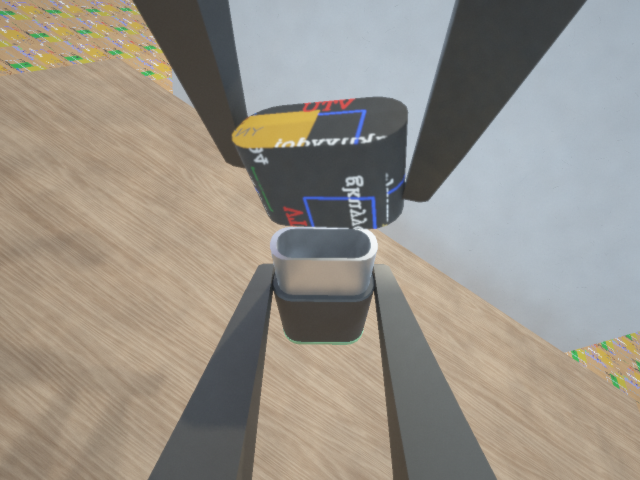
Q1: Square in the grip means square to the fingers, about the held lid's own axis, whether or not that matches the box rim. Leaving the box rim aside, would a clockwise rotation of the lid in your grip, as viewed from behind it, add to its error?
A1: No

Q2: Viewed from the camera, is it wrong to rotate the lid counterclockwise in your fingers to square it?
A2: Yes

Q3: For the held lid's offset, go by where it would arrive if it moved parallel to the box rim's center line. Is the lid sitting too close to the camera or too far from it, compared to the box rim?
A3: Too far

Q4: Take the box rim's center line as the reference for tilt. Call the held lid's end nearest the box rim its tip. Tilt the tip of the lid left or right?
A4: Left

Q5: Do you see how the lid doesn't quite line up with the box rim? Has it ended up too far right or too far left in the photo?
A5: It's ended up too far right.

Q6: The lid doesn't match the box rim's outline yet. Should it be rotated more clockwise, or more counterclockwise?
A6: It should be rotated more counterclockwise.
